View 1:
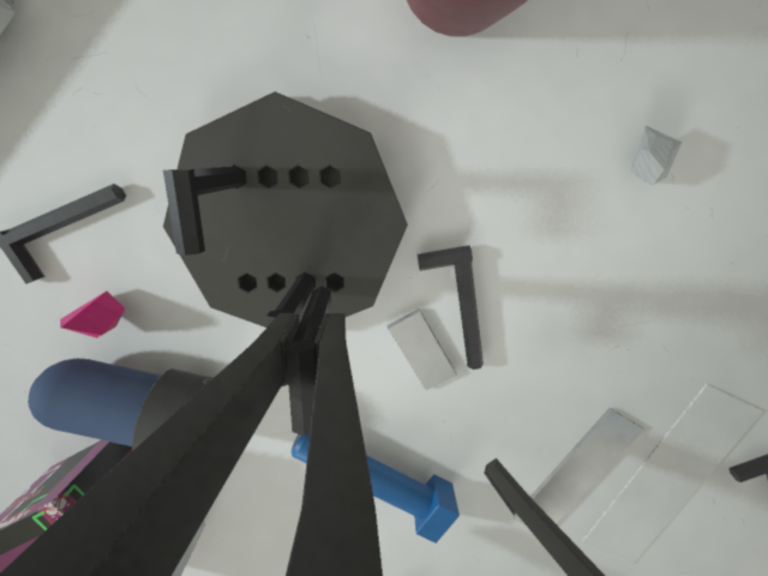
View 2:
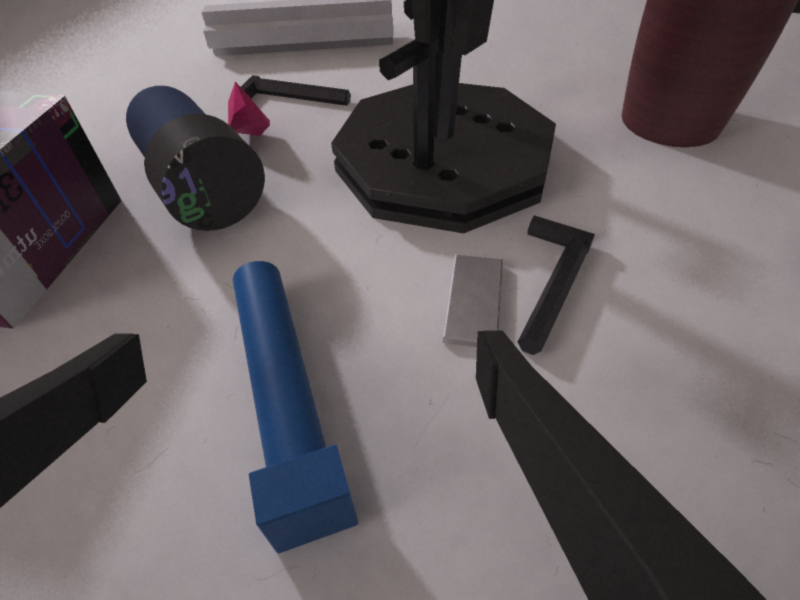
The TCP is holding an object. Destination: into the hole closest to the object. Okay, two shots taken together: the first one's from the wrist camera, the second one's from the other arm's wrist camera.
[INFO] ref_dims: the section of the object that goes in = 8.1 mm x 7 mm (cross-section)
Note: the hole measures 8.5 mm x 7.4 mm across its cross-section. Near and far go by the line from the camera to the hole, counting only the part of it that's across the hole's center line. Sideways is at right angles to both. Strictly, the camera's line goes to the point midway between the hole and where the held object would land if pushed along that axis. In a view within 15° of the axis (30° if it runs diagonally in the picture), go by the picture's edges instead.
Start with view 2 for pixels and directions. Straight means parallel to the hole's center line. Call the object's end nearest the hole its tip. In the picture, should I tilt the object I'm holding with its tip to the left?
No
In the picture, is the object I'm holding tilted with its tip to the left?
Yes
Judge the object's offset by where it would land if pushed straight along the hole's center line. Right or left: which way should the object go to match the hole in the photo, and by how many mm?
Right, 2.7 mm
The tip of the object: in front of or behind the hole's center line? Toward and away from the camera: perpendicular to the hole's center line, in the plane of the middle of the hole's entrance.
Behind
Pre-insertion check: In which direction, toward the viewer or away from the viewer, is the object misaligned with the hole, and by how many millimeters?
Away from the viewer, 1.5 mm
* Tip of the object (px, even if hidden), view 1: (322, 295)
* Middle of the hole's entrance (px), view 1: (334, 282)
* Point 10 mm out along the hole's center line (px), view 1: (332, 289)
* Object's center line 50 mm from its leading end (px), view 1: (305, 349)
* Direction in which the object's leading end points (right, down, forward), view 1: [-0.05, -0.28, 0.96]
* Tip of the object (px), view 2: (442, 135)
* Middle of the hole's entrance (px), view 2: (448, 174)
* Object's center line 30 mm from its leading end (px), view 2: (449, 56)
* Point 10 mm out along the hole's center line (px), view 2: (449, 152)
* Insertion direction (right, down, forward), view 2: [0.03, 0.66, 0.75]
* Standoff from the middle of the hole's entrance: 16.3 mm
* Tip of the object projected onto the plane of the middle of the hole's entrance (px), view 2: (441, 171)
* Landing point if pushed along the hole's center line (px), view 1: (327, 283)
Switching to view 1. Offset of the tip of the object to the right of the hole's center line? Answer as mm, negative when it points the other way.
-2.7
